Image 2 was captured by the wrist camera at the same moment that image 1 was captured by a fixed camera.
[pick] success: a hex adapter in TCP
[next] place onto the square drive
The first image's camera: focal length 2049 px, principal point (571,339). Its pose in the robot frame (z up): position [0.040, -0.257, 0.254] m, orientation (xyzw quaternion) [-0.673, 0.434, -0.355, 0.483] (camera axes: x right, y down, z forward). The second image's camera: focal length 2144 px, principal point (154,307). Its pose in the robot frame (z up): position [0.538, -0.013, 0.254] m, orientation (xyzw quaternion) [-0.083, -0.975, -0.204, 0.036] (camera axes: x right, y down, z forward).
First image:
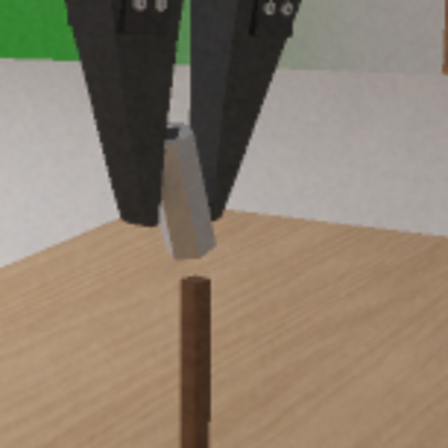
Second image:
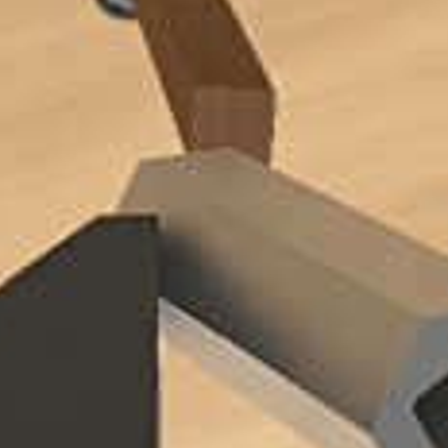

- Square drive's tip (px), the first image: (196,279)
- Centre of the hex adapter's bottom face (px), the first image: (191,247)
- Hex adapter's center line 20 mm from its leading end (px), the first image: (178,188)
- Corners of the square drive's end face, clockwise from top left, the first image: (179,279), (195,275), (212,279), (196,283)
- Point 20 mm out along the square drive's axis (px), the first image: (196,210)
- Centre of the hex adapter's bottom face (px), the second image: (184,235)
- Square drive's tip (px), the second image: (232,128)
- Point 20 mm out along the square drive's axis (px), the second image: (273,222)
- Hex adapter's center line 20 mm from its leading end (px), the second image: (322,318)
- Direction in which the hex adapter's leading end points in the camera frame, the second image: [-0.44, -0.30, 0.85]
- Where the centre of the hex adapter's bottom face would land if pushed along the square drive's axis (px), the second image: (173,201)
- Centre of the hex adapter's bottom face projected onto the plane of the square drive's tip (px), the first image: (191,272)
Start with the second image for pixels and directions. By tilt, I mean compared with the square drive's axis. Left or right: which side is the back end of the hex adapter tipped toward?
Right
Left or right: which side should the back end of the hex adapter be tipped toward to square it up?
Left
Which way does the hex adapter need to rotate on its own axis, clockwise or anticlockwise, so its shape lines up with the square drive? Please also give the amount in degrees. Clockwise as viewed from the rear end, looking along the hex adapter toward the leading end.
34° clockwise
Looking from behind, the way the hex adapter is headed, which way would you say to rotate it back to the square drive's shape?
Clockwise.
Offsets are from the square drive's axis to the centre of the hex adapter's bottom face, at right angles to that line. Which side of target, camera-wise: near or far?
Far.
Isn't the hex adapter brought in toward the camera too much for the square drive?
No
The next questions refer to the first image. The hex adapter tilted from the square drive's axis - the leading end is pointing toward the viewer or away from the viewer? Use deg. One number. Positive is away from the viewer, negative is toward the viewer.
18
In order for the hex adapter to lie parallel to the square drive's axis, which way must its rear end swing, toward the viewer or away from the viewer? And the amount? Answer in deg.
18° away
